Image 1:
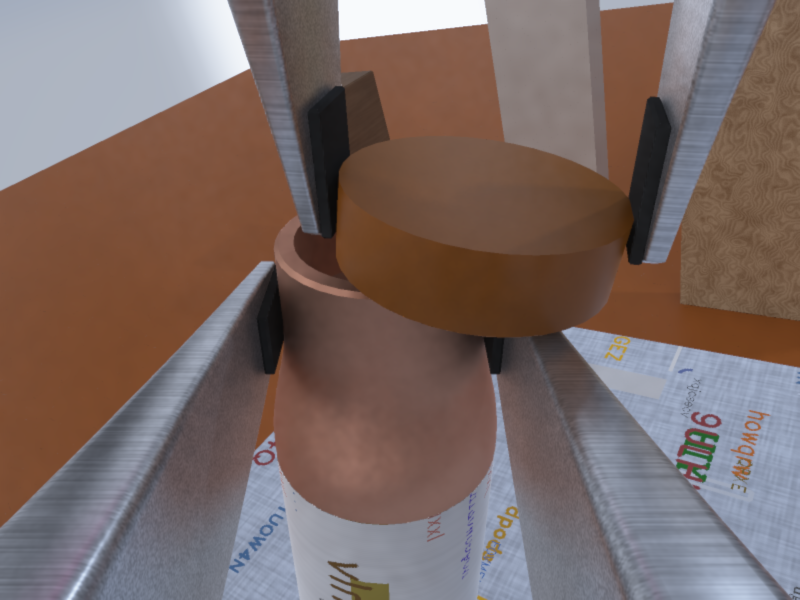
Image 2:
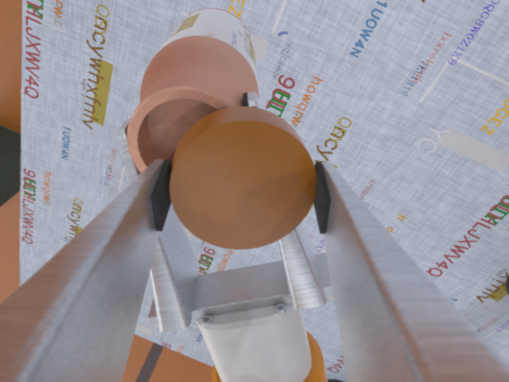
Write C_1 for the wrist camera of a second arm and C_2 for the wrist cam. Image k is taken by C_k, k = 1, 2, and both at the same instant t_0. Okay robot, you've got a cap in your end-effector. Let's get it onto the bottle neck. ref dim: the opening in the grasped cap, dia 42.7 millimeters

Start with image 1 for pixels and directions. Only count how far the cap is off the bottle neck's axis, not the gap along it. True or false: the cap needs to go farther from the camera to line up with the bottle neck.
True

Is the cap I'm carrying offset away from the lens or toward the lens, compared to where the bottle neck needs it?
It's offset toward the lens.

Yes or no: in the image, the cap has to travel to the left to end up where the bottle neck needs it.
Yes

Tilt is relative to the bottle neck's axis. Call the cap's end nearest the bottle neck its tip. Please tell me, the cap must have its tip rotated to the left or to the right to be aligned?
To the right.

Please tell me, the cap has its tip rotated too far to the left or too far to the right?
Too far to the left.

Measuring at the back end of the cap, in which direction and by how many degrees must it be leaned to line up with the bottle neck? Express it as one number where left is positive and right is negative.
+5.3°

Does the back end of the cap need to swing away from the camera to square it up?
No

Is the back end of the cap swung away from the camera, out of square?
Yes

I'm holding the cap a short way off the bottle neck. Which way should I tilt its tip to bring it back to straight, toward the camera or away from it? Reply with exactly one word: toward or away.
away
